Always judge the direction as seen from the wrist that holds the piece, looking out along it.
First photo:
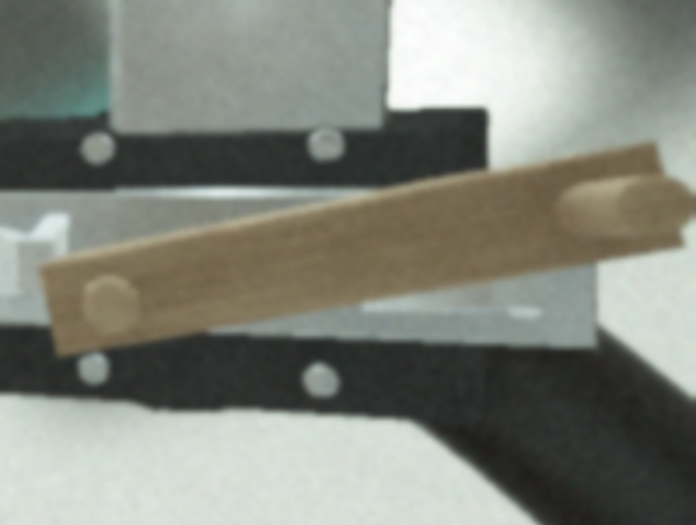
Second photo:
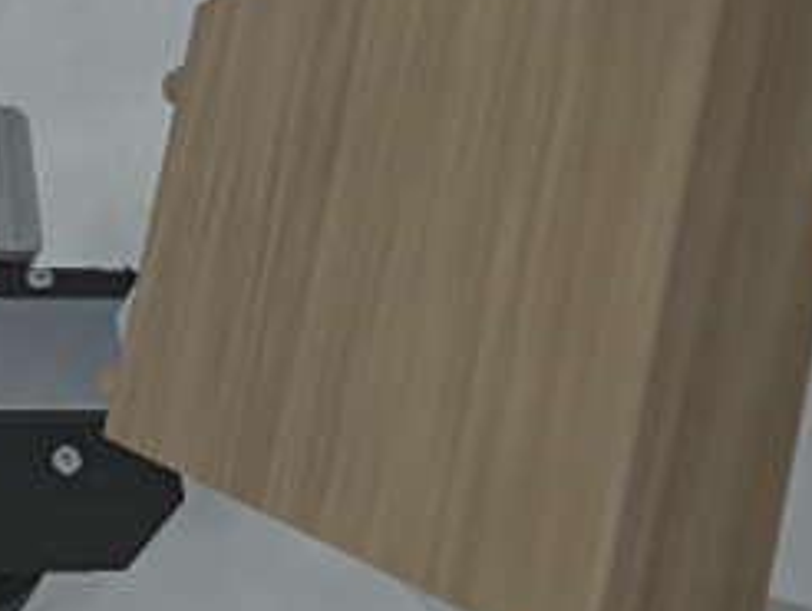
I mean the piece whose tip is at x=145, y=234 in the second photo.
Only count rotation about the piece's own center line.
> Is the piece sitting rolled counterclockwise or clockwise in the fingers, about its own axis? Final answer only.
Clockwise
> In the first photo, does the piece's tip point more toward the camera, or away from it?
Toward
